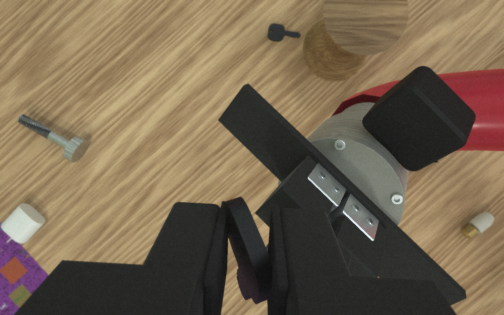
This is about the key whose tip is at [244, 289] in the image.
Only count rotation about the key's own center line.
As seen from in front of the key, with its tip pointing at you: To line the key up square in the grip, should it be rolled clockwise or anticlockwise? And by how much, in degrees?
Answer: anticlockwise, 24°

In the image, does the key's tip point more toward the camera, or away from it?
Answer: away
